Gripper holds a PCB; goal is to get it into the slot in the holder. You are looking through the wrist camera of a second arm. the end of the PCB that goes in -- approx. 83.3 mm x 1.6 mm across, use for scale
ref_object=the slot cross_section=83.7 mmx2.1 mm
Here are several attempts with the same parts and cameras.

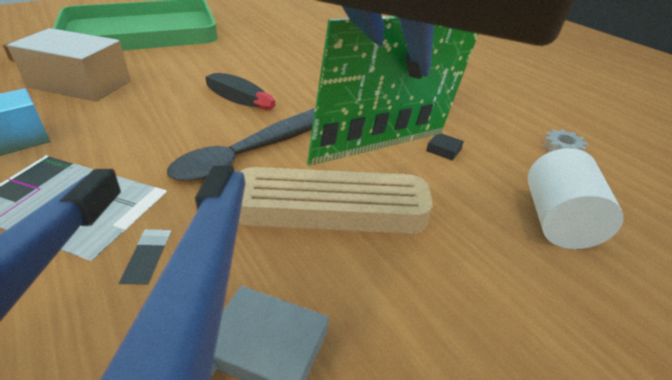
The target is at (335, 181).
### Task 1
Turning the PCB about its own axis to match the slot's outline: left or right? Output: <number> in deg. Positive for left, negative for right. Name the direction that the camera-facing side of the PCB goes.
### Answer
35

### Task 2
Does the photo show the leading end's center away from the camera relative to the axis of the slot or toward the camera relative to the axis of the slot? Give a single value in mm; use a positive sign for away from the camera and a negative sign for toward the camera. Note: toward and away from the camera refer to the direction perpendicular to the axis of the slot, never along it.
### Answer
-1

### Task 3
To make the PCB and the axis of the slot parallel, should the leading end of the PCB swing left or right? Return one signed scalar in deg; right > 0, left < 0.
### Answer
7

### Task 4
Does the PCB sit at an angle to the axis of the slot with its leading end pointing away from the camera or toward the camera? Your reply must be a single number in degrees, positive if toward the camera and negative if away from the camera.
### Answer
1

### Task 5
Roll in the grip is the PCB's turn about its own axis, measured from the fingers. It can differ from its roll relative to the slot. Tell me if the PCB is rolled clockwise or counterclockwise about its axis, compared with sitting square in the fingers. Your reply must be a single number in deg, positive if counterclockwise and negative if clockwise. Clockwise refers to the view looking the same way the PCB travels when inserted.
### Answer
-30

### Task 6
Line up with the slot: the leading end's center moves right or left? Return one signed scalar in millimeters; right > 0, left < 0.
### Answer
-22
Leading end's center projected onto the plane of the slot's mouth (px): (375, 186)
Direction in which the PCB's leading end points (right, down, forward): [-0.16, 0.76, 0.63]
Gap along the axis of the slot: 25 mm

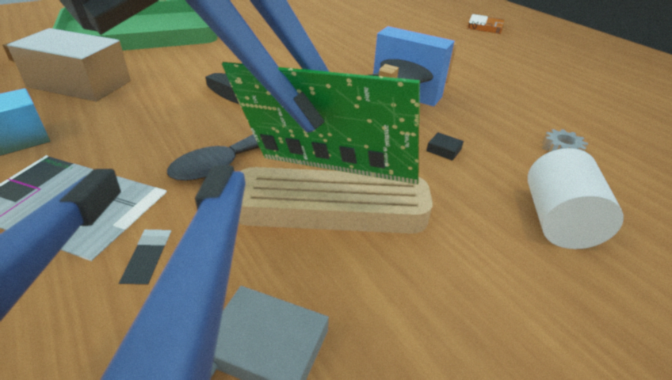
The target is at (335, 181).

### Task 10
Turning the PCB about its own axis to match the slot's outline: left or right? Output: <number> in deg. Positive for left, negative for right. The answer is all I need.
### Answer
-18

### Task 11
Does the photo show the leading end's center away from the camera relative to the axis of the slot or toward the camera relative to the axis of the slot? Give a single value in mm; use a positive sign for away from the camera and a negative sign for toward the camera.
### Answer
-3

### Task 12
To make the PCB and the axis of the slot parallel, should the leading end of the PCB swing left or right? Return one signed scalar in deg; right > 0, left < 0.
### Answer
-11

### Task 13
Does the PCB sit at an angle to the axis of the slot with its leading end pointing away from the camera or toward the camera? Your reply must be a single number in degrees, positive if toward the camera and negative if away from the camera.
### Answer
-16

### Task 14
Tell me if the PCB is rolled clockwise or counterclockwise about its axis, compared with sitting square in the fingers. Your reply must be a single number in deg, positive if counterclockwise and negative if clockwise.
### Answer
26

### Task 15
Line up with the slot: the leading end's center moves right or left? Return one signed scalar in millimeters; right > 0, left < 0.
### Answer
-1
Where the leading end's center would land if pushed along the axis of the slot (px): (336, 185)
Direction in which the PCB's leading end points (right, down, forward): [0.16, 0.57, 0.81]
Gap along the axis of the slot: 10 mm

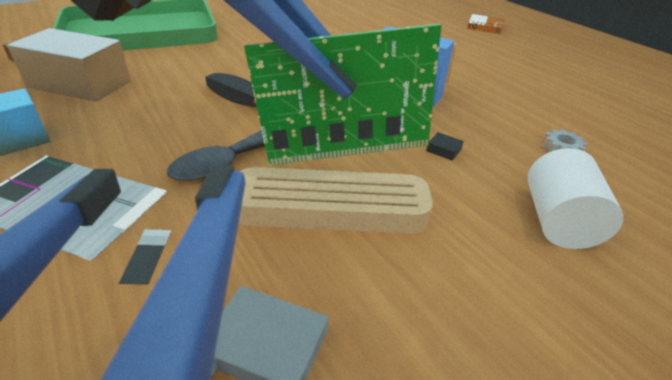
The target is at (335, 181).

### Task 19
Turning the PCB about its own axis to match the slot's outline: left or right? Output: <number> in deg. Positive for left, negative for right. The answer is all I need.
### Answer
9

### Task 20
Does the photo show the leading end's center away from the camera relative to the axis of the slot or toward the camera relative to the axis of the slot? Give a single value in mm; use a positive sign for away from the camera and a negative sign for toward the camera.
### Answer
5

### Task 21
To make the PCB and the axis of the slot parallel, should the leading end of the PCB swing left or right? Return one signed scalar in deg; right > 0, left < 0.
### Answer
-6

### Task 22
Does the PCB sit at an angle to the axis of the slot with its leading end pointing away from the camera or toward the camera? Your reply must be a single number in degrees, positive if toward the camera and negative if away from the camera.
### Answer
-3

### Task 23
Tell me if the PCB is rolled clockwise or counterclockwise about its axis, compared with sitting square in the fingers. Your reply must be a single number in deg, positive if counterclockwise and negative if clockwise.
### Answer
23

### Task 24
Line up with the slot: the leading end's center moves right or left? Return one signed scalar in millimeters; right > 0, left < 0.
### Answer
-7
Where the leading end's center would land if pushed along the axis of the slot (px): (347, 177)
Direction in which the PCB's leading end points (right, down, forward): [0.06, 0.74, 0.67]
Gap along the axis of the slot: 15 mm
